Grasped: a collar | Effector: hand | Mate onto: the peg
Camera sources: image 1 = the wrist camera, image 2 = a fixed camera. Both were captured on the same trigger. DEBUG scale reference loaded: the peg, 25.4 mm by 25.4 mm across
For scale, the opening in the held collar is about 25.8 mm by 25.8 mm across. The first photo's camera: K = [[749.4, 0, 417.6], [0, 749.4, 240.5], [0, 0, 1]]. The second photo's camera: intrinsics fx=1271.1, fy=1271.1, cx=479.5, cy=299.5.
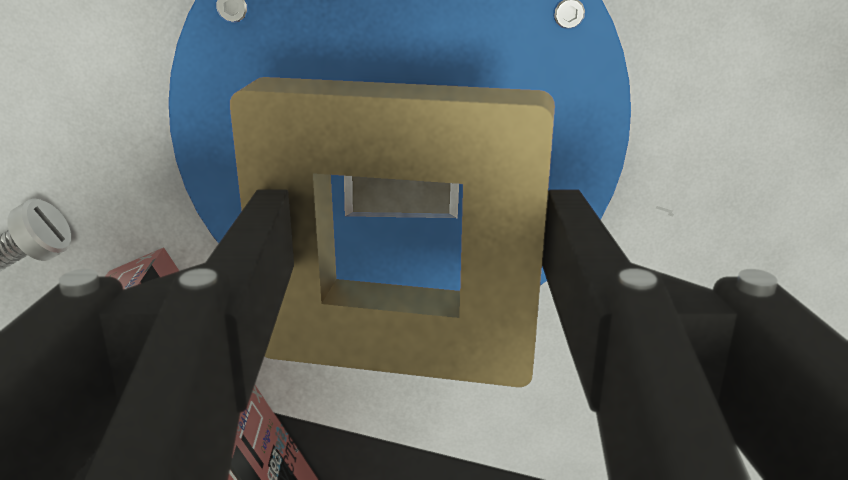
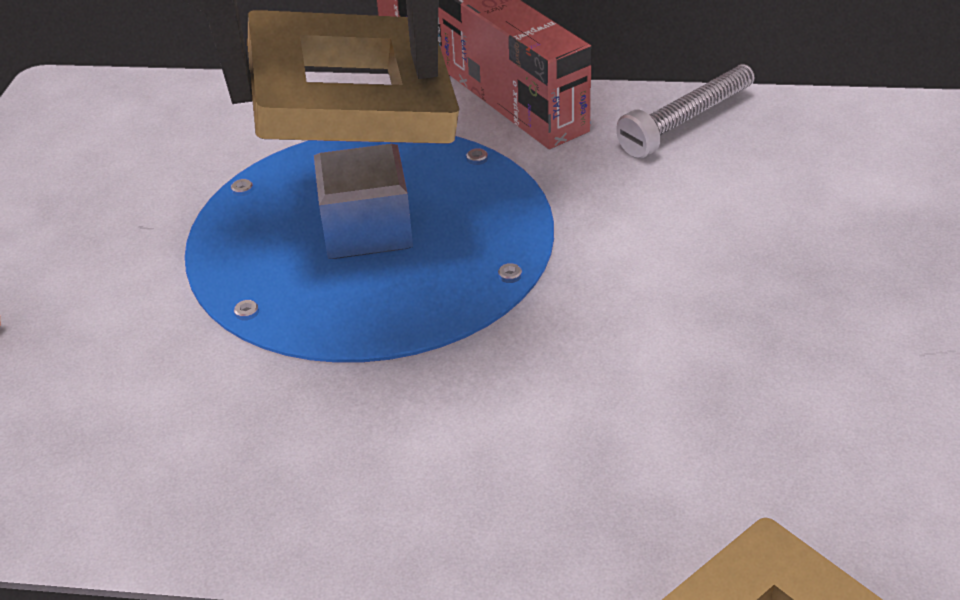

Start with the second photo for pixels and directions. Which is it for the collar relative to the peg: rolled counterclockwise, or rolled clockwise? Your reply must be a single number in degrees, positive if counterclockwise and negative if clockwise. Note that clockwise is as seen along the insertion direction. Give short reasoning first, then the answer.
Across its leading end, its midline runs from [251, 87] to [440, 93]
Matched to the peg, that would run from [251, 86] to [441, 94]
So it's rolled about 1° counterclockwise
So: +1
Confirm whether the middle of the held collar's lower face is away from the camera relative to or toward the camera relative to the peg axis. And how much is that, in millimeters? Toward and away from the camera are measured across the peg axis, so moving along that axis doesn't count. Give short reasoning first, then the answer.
The second photo: leading end at [347, 90], peg at [358, 168]
The first photo: leading end at [399, 224], peg at [401, 167]
Let g be the gap along the axis, d the offset away from the second photo's camera, and s the offset to the right in the second photo
s ≈ -0.2 mm
In the second photo it looks 22.0 mm out along the axis: 0.82 g + 0.57 d = 22.0
In the first photo it looks 10.7 mm out along the axis: 0.34 g + 0.94 d + 0.03 s = 10.7
Solving: g = 25.3 mm, d = 2.3 mm
So: Away, 2.3 mm
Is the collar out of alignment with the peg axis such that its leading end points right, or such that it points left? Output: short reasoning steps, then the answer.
Leading end at [347, 90]
10 mm back along its center line: [350, 58]
If it were straight, that would be at [343, 59]
The difference has a component of 6.9 px right
At about 3.64 px/mm, that's 6.9 / 3.64 = 1.9 mm
Its rear end leans asin(1.9 / 10) = 11° that way, so its leading end points left
So: Left
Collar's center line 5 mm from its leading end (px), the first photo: [393, 236]
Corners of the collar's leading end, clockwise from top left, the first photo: [250, 75], [556, 90], [534, 358], [276, 330]
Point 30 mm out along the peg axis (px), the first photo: [398, 224]
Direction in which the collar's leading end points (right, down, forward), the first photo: [0.19, -0.43, 0.88]
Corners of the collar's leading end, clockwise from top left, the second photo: [247, 40], [427, 47], [456, 144], [255, 139]
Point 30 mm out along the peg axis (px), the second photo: [347, 79]
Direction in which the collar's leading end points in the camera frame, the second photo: [-0.14, 0.77, 0.62]
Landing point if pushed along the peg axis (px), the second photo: [357, 164]
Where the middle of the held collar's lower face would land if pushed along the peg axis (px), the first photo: [402, 176]
